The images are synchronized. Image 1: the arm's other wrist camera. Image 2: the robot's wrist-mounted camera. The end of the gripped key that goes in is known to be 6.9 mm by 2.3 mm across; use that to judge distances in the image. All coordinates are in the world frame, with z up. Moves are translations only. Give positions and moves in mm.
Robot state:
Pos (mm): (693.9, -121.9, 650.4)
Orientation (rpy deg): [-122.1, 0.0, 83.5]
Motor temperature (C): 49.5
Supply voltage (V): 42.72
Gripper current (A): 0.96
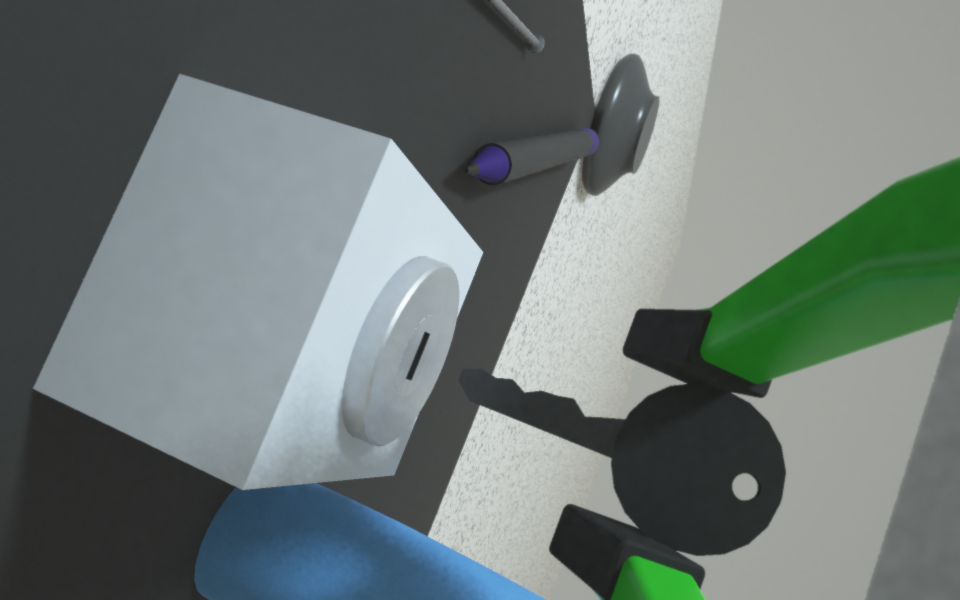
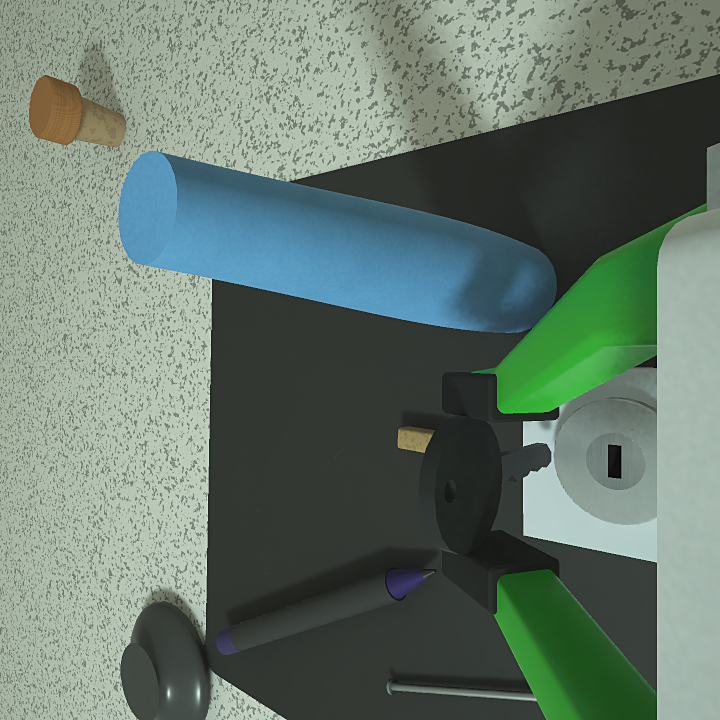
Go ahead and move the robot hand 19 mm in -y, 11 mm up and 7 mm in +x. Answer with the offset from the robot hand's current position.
(7.0, -19.0, 11.0)
